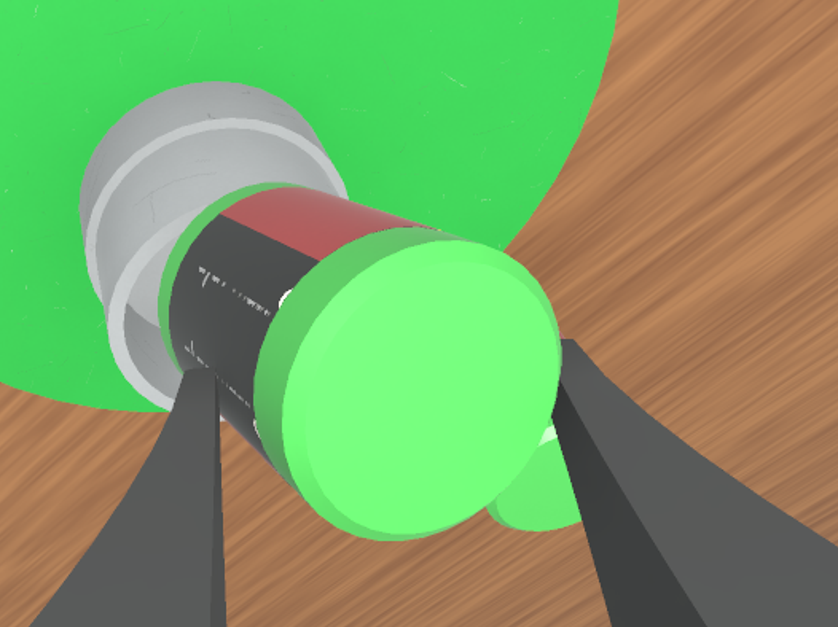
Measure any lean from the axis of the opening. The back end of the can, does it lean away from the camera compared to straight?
No

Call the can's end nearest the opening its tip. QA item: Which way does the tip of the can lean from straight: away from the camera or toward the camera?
The tip leans 16° away from the camera.

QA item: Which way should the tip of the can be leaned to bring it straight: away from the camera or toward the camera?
The tip should be leaned 16° toward the camera.

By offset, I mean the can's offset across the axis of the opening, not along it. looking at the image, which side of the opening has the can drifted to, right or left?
right

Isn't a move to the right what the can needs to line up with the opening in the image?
No

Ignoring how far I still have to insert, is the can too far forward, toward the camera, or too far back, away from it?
It's too far forward.

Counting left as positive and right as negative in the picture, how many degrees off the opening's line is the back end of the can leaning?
-15°

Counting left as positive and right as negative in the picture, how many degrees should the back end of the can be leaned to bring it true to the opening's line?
15°
